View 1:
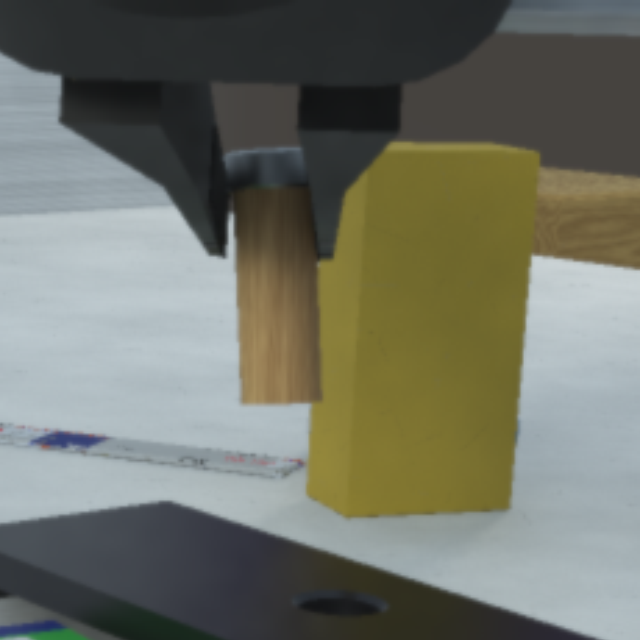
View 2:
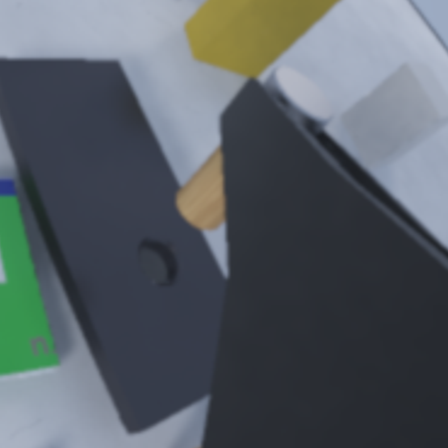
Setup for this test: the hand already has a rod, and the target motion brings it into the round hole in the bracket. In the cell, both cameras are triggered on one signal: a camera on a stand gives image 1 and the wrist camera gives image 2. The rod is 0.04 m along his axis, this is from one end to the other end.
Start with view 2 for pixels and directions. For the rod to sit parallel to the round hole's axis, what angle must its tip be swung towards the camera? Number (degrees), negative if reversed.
-3.4
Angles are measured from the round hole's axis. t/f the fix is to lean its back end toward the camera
true
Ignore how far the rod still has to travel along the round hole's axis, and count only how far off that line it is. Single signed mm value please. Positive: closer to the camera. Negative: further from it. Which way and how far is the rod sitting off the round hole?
12
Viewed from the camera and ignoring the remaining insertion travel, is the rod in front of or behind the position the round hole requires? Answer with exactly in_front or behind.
in_front
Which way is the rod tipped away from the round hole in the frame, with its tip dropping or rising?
dropping
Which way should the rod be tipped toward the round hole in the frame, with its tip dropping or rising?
rising
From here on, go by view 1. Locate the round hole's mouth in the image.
[339, 602]
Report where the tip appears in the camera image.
[281, 402]
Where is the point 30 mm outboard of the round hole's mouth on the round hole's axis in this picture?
[350, 427]
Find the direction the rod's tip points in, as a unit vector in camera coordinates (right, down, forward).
[0.04, 0.99, 0.16]
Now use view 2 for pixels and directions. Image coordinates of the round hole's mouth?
[161, 260]
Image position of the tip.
[199, 208]
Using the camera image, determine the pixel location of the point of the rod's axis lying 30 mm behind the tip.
[276, 124]
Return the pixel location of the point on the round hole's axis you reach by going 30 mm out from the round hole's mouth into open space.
[226, 217]
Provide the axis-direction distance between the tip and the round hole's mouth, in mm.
35 mm
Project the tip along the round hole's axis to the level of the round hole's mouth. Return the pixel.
[124, 260]
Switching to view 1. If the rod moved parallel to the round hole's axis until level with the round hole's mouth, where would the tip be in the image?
[270, 608]
